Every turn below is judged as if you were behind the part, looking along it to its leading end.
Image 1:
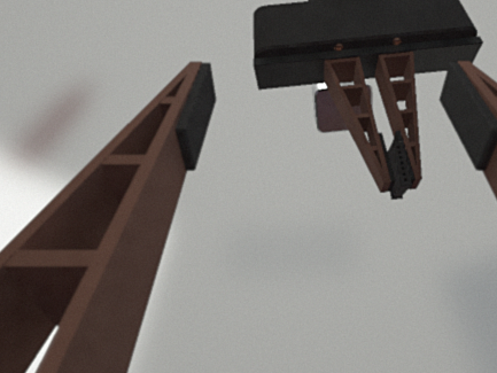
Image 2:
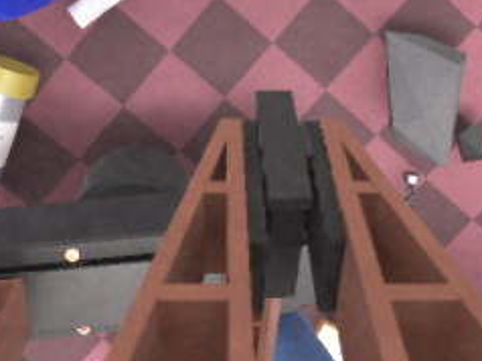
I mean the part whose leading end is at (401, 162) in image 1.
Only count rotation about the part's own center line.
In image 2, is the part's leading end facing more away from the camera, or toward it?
away

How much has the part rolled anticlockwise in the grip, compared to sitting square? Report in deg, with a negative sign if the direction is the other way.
2

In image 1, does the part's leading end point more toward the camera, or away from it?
toward
